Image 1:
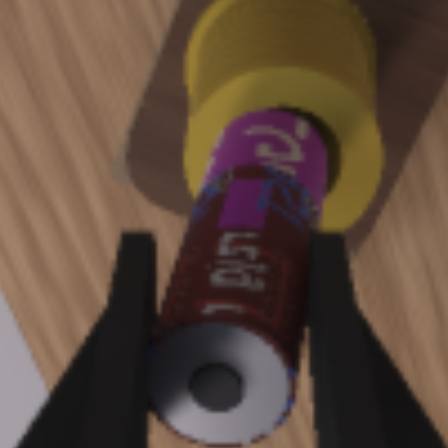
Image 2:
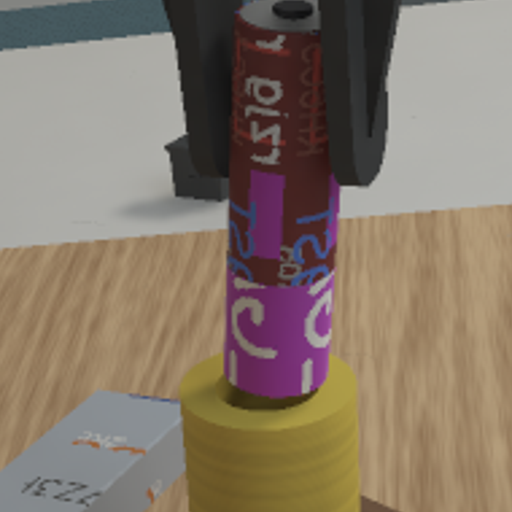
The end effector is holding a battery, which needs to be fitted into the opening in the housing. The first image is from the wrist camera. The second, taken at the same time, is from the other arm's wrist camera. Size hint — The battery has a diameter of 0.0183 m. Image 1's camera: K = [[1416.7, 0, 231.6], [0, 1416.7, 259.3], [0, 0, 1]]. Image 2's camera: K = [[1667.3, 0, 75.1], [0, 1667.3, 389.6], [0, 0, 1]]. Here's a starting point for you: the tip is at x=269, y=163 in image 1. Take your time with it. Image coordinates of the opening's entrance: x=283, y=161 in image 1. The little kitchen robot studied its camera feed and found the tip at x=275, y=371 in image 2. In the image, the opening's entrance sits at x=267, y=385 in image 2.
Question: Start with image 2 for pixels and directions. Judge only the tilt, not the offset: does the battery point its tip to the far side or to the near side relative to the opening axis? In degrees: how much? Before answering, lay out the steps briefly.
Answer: If it were straight, the battery would be seen about 61° from end-on
It's seen about 59° from end-on
Its back end leans 61 - 59 = 2° to the near side, so its tip points to the far side
So: 2° to the far side
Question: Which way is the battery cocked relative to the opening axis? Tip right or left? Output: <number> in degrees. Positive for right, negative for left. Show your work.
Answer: Tip at x=275, y=371
50 mm back along its center line: x=288, y=104
If it were straight, that would be at x=261, y=101
The difference has a component of 26.7 px right
At about 6.25 px/mm, that's 26.7 / 6.25 = 4.3 mm
Its back end leans asin(4.3 / 50) = 5° that way, so its tip points left
So: -5
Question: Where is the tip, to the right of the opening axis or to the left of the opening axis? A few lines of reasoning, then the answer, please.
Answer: Tip at x=275, y=371, opening at x=267, y=385
Gap along the axis ≈ 3.7 mm
Pushed straight in, it lands at x=276, y=389
Its miss has a component of 8.8 px right
Scale that way ≈ 5.66 px/mm
Offset = 8.8 / 5.66 = 1.6 mm
So: Right
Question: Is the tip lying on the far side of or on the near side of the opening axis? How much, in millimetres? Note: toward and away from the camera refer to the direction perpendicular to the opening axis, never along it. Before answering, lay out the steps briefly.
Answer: Image 2: tip at x=275, y=371, opening at x=267, y=385
Image 1: tip at x=269, y=163, opening at x=283, y=161
Let g be the gap along the axis, d the offset away from image 2's camera, and s the offset to the right in image 2
s ≈ 1.6 mm
In image 2 it looks 2.3 mm out along the axis: 0.87 g + 0.49 d = 2.3
In image 1 it looks 0.3 mm out along the axis: 0.39 g + 0.86 d + 0.32 s = 0.3
Solving: g = 3.7 mm, d = -1.9 mm
So: 1.9 mm to the near side
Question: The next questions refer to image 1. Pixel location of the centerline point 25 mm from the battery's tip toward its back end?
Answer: x=253, y=233
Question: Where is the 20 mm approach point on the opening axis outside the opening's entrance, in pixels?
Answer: x=284, y=215
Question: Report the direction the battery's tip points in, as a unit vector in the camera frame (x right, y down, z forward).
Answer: [0.12, -0.45, 0.88]
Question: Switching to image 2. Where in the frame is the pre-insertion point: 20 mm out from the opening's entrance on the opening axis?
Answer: x=261, y=284
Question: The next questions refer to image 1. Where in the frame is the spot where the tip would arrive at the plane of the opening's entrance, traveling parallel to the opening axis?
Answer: x=269, y=154
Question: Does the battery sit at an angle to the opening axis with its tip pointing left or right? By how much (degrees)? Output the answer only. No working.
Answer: 5° right
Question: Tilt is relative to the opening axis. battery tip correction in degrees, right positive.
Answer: -5
